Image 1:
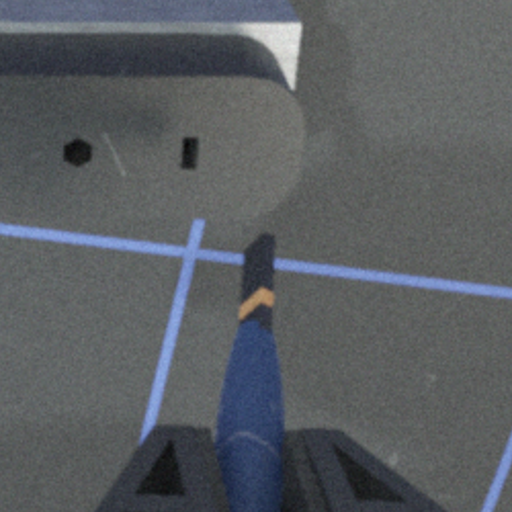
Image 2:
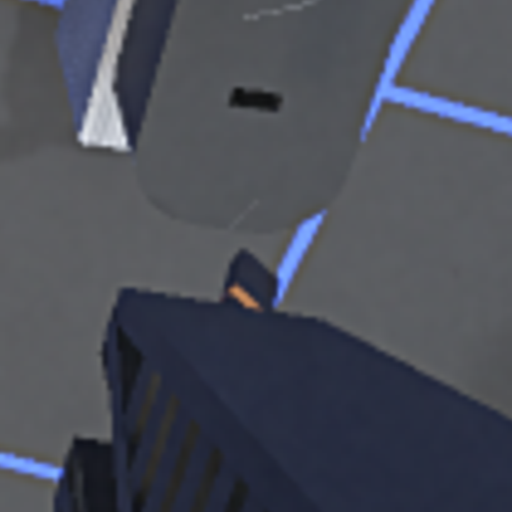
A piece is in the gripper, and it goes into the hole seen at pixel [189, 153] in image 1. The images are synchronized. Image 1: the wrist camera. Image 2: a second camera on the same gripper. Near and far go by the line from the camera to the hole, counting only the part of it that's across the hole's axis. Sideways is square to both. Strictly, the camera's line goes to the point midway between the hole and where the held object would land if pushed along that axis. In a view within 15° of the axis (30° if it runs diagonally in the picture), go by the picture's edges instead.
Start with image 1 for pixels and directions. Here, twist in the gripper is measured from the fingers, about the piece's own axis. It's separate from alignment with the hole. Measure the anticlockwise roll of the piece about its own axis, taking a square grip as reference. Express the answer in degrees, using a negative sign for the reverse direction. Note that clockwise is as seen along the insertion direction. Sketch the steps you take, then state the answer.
Across its leading end, its midline runs from [254, 240] to [264, 246]
Square in the fingers, that would run from [252, 242] to [266, 244]
So it's rolled about 25° clockwise
=> -25
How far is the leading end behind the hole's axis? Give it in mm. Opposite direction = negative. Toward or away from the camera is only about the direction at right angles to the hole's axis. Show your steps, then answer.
Image 1: leading end at [259, 243], hole at [189, 153]
Image 2: leading end at [256, 269], hole at [255, 100]
Let g be the gap along the axis, d the offset away from image 1's camera, and s the offset to the right in image 1
s ≈ 3.9 mm
In image 1 it looks 10.6 mm out along the axis: 0.46 g + 0.89 d - 0.02 s = 10.6
In image 2 it looks 11.6 mm out along the axis: 0.54 g - 0.17 d + 0.82 s = 11.6
Solving: g = 16.6 mm, d = 3.4 mm
=> 3.4
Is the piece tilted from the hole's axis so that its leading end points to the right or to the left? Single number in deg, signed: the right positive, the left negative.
16
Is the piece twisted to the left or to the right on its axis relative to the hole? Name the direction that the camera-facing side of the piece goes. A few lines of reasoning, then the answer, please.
Across its leading end, its midline runs from [254, 240] to [264, 246]
Matched to the hole, that would run from [252, 242] to [266, 244]
So it's rolled about 28° to the right
=> Right
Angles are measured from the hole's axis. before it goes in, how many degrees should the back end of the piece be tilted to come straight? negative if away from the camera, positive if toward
+14°
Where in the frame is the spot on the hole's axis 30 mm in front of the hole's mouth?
[233, 297]
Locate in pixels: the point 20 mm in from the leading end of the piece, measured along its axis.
[251, 405]
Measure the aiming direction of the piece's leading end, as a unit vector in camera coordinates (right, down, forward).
[0.19, -0.71, 0.68]
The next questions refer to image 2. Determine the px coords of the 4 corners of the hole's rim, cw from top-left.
[234, 88], [282, 95], [276, 112], [229, 105]
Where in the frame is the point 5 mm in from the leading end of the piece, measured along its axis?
[250, 294]
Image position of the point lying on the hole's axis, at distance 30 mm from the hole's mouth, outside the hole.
[342, 330]
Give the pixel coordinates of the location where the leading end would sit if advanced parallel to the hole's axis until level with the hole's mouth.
[216, 148]
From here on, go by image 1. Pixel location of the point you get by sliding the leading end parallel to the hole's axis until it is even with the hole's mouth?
[233, 169]
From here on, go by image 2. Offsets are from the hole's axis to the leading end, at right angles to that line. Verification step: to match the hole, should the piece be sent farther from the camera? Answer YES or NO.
NO
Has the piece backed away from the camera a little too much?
Yes
